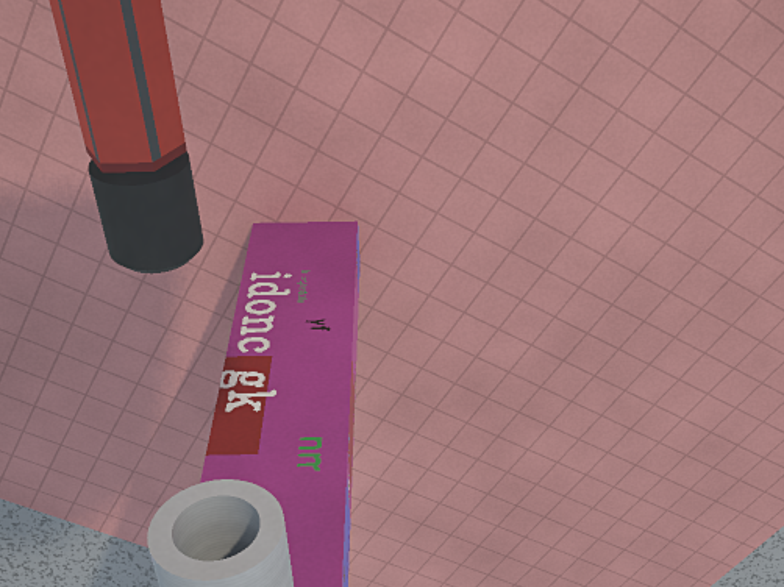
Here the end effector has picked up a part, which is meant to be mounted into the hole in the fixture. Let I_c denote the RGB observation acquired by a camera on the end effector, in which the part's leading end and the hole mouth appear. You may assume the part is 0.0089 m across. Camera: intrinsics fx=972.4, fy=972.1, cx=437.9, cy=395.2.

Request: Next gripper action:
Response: It's lined up and straight, so push it straight in.

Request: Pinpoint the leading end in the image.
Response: x=158, y=254

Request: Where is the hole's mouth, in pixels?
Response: x=216, y=527

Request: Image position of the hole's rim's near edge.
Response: x=223, y=559

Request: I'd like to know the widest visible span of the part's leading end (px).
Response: 73 px

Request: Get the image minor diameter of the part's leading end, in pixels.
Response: 37 px

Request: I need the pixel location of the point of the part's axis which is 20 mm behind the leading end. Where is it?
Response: x=115, y=48

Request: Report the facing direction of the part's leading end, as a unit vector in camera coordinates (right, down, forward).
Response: [-0.01, 0.76, 0.65]

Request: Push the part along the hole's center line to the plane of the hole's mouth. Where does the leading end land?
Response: x=216, y=527

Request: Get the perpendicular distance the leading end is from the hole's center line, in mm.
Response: 0 mm
